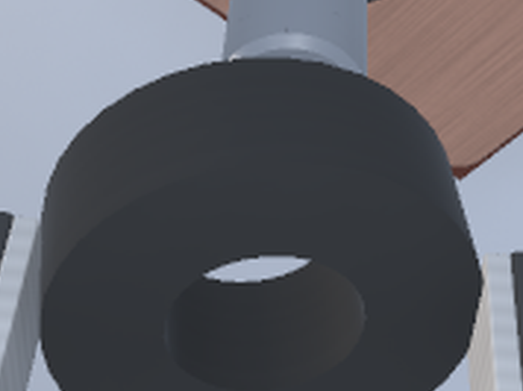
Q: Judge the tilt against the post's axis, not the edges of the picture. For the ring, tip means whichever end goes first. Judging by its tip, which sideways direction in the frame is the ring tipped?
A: Left
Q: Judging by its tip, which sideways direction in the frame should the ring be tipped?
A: Right
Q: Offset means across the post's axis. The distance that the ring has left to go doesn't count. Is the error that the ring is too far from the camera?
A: Yes
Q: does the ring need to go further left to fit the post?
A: no
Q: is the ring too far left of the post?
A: yes
